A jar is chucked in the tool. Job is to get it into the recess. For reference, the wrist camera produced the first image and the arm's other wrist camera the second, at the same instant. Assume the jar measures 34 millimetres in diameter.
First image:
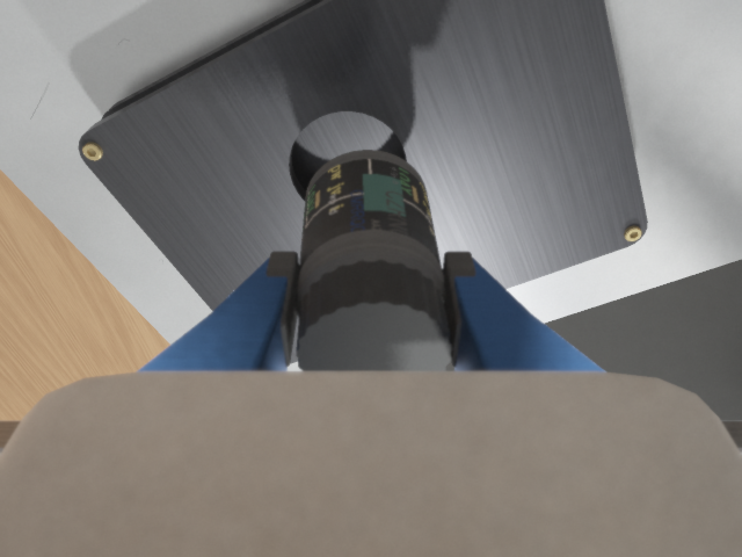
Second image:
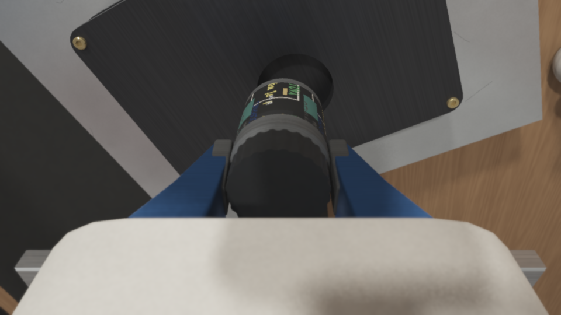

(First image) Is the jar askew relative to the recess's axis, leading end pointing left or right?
Left
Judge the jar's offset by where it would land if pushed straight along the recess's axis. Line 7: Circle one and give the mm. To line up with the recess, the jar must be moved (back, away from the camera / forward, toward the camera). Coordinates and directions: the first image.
Back, away from the camera, 1.1 mm
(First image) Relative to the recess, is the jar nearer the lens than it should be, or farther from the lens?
Nearer
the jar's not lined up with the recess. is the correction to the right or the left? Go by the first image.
to the left
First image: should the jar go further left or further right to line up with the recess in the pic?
further left
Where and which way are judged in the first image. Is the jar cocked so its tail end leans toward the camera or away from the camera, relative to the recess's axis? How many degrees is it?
Away, 5 degrees
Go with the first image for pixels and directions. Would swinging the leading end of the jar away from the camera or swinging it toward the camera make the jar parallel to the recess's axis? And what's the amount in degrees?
Away, 5 degrees
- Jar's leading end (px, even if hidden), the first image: [366, 199]
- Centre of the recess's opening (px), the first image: [348, 169]
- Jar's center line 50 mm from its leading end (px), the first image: [373, 333]
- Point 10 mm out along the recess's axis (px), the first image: [347, 184]
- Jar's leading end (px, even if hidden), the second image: [283, 113]
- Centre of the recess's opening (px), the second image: [295, 90]
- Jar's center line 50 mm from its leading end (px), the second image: [278, 181]
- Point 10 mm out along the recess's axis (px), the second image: [295, 100]
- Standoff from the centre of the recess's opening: 20.6 mm
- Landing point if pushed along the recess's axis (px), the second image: [283, 92]
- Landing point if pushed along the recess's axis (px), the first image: [366, 166]
